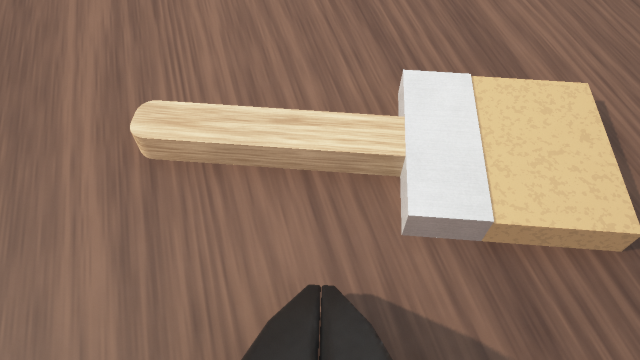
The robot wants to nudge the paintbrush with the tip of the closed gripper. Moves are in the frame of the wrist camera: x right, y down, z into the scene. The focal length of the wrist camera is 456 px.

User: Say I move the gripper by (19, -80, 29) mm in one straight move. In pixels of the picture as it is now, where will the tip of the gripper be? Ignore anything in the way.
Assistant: (373, 48)

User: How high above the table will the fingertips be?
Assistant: 29 mm

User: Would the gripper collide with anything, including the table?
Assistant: No

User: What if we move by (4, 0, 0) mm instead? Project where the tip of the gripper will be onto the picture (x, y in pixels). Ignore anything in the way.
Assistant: (336, 299)
